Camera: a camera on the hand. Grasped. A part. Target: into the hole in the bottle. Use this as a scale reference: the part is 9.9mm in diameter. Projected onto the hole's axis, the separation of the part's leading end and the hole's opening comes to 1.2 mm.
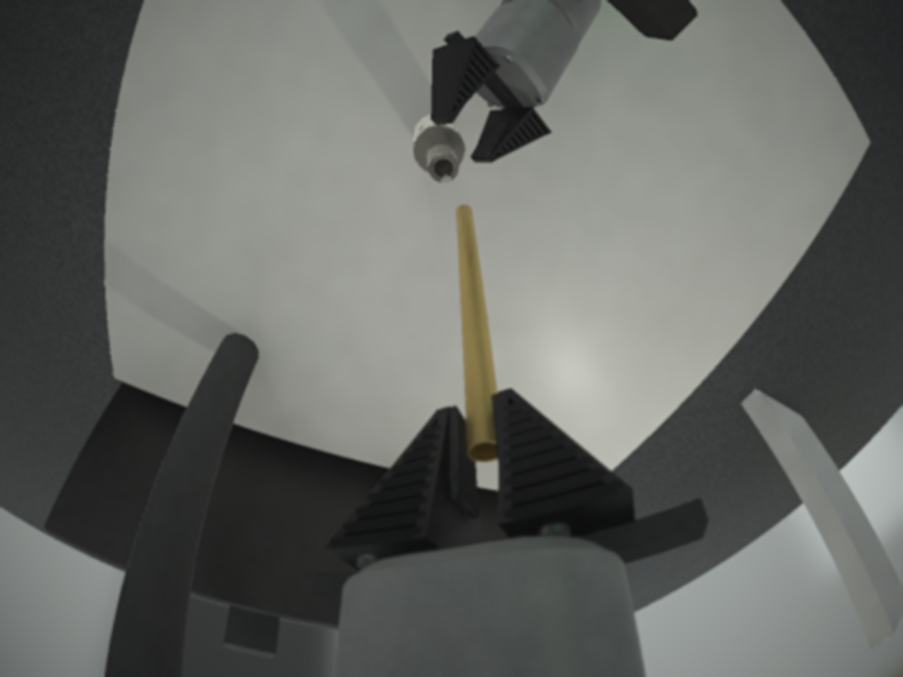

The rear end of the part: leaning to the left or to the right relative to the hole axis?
Left

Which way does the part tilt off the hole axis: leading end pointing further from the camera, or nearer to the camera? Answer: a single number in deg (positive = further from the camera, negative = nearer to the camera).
-1

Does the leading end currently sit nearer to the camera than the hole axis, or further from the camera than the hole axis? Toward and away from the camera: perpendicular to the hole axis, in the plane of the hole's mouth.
Further

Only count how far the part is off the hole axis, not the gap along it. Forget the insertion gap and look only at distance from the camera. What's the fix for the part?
Move it toward the camera.

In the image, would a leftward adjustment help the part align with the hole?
Yes
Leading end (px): (464, 212)
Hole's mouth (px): (443, 168)
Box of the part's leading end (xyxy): [455, 204, 472, 219]
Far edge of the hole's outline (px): (446, 177)
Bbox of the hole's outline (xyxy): [433, 158, 453, 178]
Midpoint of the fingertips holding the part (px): (482, 414)
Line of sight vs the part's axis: 21 degrees
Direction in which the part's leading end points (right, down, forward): [-0.01, -0.63, 0.78]
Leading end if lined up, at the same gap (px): (443, 169)
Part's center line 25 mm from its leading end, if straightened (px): (468, 227)
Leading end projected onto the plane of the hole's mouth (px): (463, 211)
